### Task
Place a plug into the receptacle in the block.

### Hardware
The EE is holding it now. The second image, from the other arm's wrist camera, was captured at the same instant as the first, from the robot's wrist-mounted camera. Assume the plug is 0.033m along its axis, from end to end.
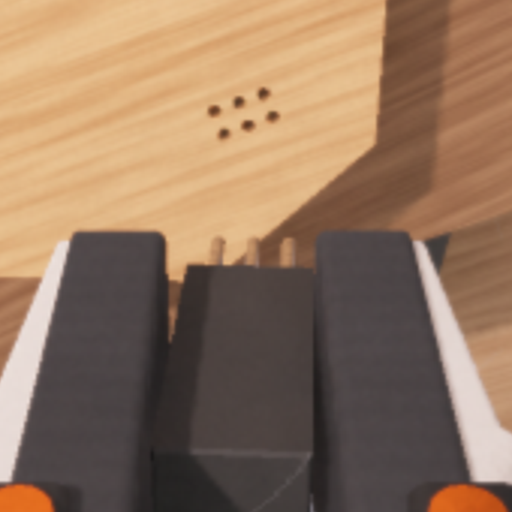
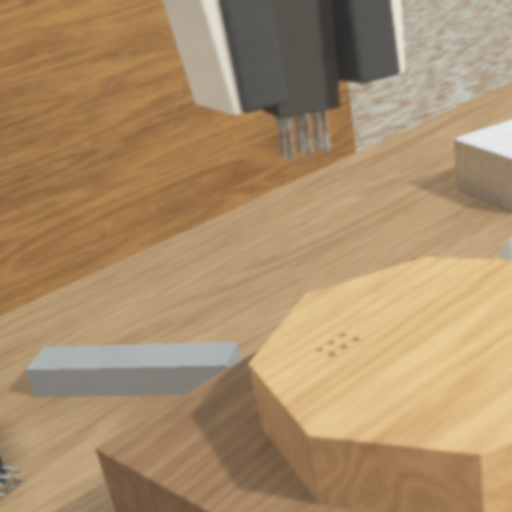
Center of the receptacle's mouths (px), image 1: [244, 115]
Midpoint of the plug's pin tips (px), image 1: [253, 258]
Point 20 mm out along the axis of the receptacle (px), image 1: [244, 177]
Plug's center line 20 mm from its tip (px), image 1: [242, 383]
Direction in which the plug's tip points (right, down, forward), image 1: [0.06, -0.40, 0.91]
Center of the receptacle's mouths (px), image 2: [336, 344]
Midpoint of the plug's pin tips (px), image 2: [305, 154]
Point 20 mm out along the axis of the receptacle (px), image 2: [323, 253]
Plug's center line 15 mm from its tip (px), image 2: [296, 66]
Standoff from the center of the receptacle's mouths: 39.6 mm
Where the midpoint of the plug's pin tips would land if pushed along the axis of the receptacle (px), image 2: [333, 346]
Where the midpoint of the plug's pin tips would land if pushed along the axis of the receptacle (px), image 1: [250, 113]
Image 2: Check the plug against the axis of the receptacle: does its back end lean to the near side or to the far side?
Far side
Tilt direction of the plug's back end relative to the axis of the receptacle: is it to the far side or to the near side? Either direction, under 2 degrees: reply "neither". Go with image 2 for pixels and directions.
Far side
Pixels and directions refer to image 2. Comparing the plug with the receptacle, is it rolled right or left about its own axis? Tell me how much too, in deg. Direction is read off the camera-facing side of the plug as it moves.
21 degrees left
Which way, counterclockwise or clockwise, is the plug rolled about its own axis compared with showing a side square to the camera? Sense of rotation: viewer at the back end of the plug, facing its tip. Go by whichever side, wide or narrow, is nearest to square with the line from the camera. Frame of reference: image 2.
Counterclockwise
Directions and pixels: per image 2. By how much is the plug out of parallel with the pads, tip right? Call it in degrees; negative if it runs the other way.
-3
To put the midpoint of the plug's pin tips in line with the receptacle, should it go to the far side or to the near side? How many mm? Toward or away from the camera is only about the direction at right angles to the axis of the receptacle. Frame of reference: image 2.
0.6 mm to the far side
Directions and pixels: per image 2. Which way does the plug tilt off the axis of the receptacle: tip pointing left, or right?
Left
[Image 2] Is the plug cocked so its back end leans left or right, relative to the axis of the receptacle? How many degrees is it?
2 degrees right
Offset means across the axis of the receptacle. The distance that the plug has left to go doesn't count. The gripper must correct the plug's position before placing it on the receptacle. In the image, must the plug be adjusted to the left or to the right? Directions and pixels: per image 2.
To the right
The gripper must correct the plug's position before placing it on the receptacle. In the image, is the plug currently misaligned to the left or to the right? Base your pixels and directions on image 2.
To the left
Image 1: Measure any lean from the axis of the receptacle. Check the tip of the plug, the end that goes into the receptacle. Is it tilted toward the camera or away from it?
Toward the camera
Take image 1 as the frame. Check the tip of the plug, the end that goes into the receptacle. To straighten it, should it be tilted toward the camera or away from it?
Away from it
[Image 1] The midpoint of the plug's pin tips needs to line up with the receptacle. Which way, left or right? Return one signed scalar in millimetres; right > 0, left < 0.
-0.9
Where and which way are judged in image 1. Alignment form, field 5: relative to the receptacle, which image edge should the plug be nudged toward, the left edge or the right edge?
Left edge
